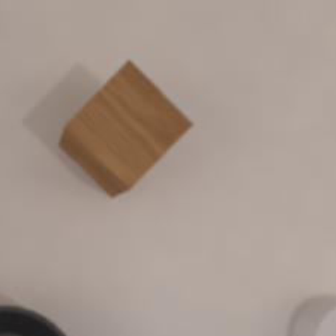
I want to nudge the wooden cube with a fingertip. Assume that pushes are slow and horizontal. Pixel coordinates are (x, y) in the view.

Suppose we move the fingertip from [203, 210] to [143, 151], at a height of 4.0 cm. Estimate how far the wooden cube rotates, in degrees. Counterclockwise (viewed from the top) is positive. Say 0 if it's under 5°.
0
